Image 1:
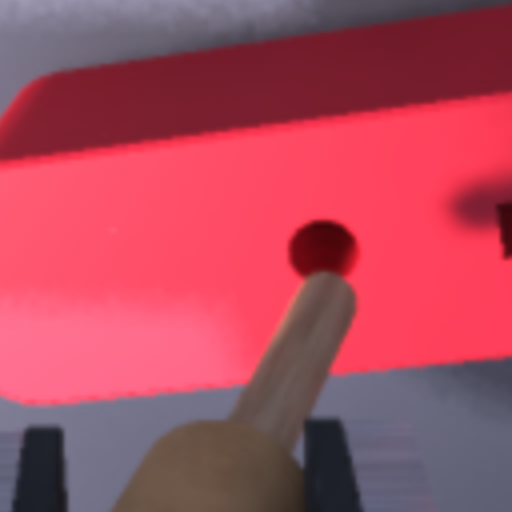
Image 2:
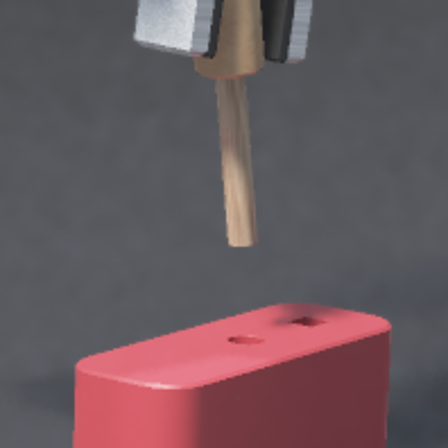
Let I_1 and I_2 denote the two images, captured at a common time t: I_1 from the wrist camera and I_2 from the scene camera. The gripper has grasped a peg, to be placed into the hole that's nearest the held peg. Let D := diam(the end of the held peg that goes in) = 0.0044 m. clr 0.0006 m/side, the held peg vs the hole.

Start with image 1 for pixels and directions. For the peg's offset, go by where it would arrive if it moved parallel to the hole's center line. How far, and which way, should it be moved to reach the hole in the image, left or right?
0.7 mm left

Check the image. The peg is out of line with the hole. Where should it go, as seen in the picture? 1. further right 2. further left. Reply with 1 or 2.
2

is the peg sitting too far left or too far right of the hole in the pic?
too far right

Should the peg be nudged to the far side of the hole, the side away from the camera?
Yes

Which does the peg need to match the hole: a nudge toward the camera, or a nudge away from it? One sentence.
It needs a nudge away from the camera.

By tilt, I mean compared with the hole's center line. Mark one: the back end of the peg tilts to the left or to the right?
left
